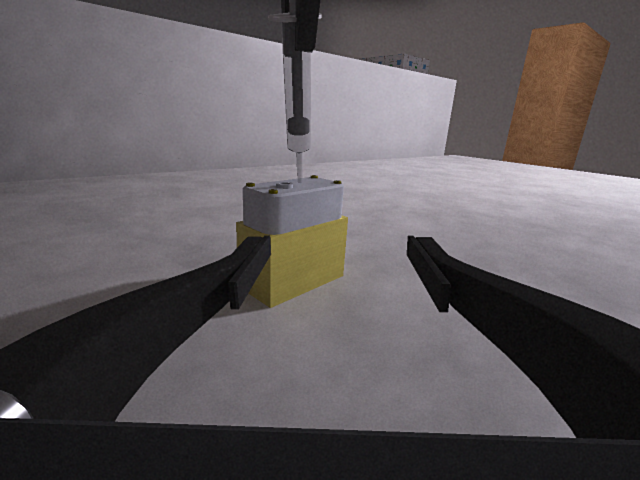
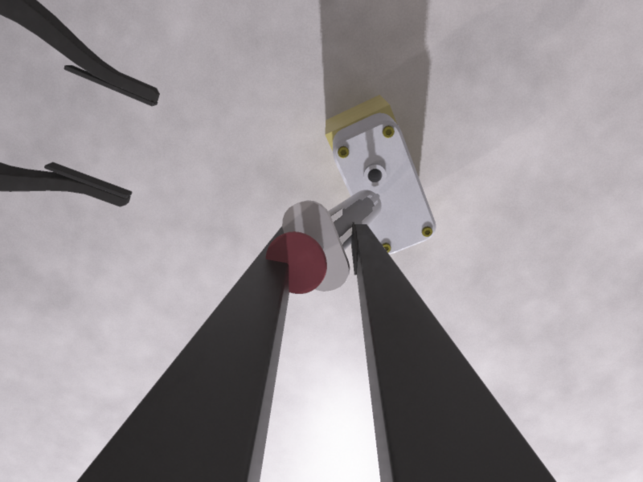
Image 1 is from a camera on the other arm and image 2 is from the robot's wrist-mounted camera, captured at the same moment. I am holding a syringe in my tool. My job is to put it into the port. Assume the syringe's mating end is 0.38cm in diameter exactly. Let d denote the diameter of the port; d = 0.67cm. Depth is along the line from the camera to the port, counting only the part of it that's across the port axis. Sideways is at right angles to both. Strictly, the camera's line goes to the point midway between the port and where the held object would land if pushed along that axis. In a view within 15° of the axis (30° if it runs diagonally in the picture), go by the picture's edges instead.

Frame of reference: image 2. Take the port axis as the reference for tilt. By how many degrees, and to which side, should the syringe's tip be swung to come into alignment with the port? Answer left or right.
13 degrees, left

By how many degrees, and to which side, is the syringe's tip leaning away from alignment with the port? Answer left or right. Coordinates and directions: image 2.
13 degrees, right

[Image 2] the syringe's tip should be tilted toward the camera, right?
yes

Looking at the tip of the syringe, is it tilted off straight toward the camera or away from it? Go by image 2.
Away

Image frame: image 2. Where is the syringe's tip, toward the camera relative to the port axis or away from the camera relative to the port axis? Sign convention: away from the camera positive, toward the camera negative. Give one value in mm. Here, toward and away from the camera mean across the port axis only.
+9.9
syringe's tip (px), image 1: (299, 181)
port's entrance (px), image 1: (284, 183)
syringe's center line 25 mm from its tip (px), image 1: (298, 143)
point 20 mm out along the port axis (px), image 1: (285, 149)
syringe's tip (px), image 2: (376, 196)
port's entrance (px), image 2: (374, 175)
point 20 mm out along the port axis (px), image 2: (379, 189)
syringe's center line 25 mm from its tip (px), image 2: (364, 206)
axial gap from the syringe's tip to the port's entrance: 0.7 mm
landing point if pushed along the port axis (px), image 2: (376, 196)
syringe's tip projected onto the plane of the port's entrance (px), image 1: (299, 182)
